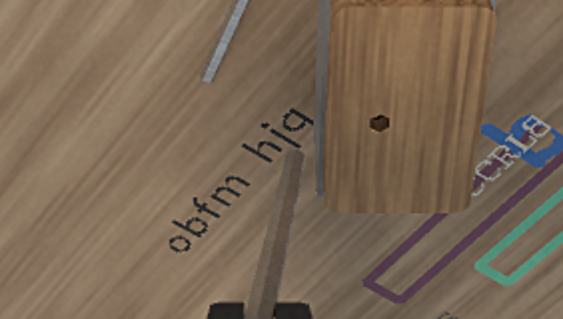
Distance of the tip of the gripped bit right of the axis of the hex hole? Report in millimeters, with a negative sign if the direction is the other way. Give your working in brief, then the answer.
Tip at (295, 158), hex hole at (379, 124)
Gap along the axis ≈ 22.8 mm
Pushed straight in, it lands at (292, 82)
Its miss has a component of 83.1 px left
Scale that way ≈ 5.35 px/mm
Offset = 83.1 / 5.35 = 15.5 mm
Final answer: -15.5
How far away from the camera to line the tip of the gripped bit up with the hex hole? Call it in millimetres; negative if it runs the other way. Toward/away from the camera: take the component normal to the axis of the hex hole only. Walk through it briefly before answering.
Tip at (295, 158), hex hole at (379, 124)
Gap along the axis ≈ 22.8 mm
Pushed straight in, it lands at (292, 82)
Its miss has a component of 49.5 px toward the camera
Scale that way ≈ 4.36 px/mm
Offset = 49.5 / 4.36 = 11.4 mm
Final answer: 11.4
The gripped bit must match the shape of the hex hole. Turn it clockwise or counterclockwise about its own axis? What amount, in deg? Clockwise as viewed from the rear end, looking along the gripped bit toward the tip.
Hard to tell from this view: probably between 24 degrees clockwise and 8 degrees counterclockwise. A closer look or another angle would help.
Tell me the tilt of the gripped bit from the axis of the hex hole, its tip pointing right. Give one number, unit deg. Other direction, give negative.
2
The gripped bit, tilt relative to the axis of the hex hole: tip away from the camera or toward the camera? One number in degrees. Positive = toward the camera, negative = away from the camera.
-23
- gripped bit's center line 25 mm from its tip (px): (285, 201)
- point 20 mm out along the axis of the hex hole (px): (389, 191)
